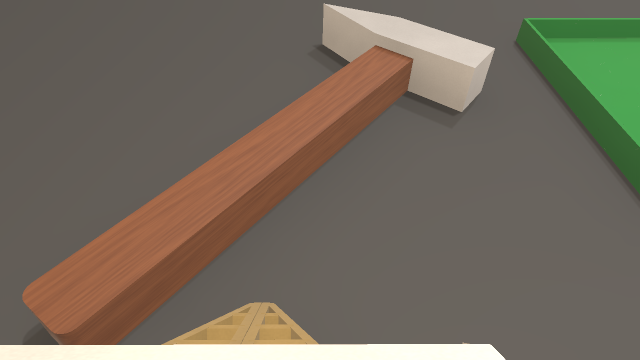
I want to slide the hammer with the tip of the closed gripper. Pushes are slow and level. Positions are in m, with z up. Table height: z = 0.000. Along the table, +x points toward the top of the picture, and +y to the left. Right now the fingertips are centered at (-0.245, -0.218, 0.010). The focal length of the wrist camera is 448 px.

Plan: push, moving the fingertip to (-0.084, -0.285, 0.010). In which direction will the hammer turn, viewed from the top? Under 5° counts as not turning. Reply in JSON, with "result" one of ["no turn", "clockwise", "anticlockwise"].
{"result": "clockwise"}

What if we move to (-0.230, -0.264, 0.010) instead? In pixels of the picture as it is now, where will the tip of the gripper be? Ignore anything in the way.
(384, 280)

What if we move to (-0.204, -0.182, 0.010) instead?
(184, 225)

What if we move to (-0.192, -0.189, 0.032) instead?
(199, 168)

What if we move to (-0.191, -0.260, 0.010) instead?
(366, 205)
